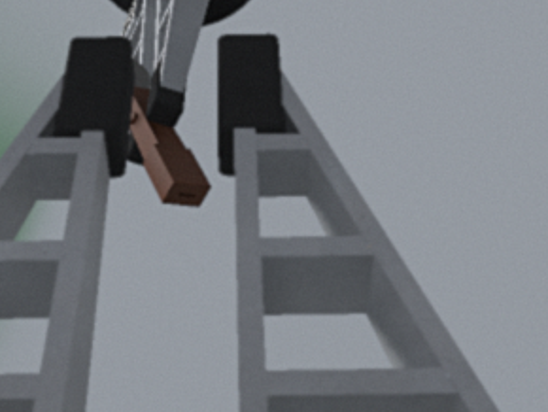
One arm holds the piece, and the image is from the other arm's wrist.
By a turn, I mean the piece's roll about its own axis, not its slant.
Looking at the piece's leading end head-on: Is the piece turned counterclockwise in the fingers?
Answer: no
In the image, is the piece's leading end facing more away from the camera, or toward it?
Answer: toward
